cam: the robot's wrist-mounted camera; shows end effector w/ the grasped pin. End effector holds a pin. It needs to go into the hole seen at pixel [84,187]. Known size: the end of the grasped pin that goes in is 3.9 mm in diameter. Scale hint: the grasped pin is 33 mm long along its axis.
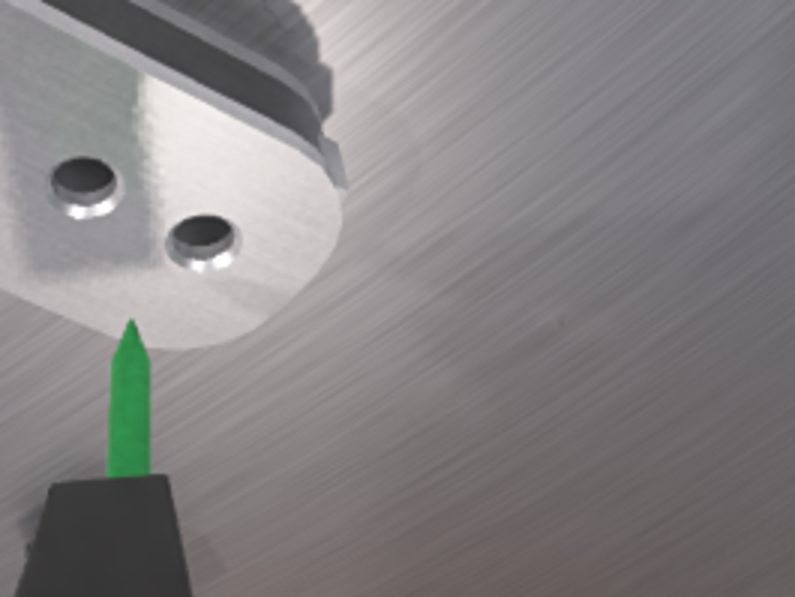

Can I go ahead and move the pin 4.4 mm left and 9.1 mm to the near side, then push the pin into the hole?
Not yet. Swing the pin's rear end 2° right, pivoting on its tip. Then make that move, and slide it straight in.
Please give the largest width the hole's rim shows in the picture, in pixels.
66
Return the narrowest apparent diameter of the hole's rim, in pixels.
49
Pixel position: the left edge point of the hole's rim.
(51, 188)
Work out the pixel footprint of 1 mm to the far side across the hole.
7.6
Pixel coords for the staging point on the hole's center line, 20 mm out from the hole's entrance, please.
(83, 335)
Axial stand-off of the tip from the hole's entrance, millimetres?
9.7 mm
